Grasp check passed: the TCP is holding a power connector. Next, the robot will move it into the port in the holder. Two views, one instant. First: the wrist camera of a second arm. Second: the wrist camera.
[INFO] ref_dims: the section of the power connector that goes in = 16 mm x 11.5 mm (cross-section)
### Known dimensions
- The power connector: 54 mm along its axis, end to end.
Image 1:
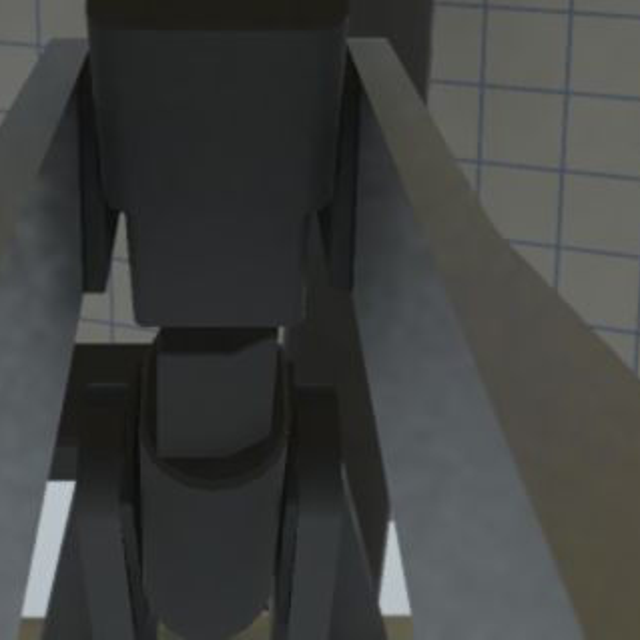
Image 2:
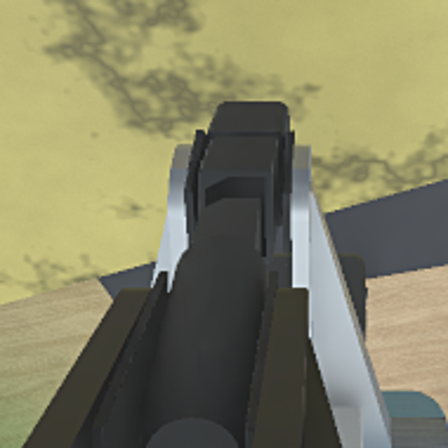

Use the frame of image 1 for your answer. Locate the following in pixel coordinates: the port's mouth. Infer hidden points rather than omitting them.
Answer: (219, 236)

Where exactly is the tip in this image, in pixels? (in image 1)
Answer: (219, 285)

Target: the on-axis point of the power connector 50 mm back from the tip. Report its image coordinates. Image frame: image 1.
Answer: (207, 554)

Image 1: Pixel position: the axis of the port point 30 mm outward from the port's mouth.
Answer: (219, 402)

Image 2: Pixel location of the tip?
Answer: (230, 235)

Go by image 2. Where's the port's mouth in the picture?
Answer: (235, 216)

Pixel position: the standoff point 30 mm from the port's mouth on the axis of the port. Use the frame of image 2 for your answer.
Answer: (214, 300)

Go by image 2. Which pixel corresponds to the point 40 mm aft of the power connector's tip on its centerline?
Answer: (205, 394)

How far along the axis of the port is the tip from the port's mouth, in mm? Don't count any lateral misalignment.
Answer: 8 mm

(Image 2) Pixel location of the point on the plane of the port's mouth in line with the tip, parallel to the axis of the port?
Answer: (235, 216)

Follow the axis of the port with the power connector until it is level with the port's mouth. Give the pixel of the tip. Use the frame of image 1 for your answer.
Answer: (219, 236)

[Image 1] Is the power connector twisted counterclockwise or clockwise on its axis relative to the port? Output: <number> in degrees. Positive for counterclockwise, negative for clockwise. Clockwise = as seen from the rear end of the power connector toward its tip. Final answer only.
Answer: 0.0

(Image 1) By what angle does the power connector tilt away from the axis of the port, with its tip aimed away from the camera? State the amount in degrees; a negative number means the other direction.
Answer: 5.2

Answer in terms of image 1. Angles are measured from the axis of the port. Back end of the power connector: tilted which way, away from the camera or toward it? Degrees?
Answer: Toward the camera, 5.2°

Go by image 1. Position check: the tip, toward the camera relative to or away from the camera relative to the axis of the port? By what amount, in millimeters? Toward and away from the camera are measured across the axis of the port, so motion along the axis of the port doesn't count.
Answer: 0 mm

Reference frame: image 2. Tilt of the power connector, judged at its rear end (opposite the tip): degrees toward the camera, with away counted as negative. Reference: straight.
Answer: -4.7°

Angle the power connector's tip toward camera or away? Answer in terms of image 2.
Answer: away

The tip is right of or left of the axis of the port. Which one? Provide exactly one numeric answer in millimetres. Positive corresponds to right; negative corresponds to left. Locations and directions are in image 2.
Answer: 0
